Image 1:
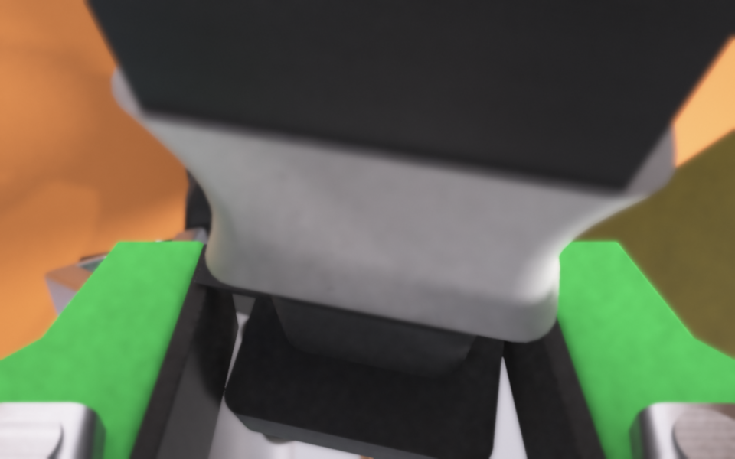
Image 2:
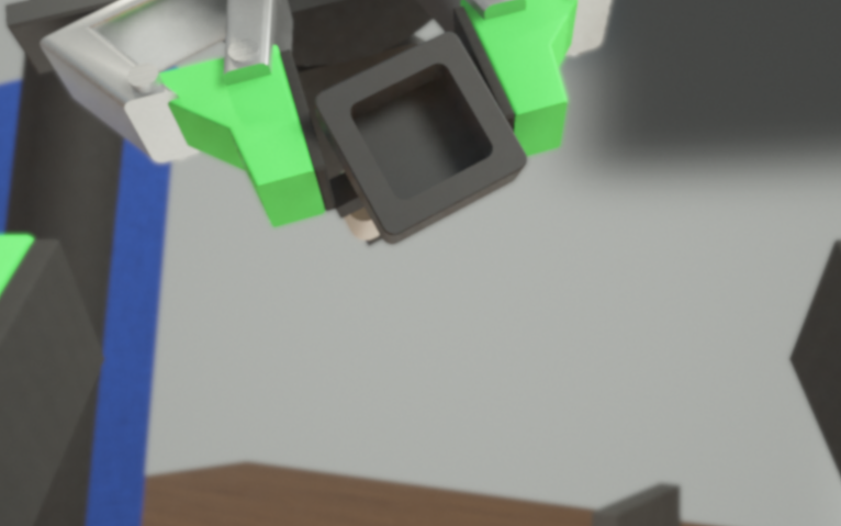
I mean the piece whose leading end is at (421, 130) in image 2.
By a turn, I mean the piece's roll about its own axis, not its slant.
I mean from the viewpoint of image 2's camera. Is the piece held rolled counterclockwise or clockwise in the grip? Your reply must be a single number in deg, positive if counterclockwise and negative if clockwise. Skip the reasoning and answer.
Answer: 12
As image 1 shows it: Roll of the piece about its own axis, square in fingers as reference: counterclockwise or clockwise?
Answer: Clockwise
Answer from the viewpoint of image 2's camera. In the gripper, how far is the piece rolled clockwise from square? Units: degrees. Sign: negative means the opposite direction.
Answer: -12
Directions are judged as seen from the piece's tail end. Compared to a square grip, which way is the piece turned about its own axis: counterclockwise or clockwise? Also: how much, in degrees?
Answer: Clockwise, 12°
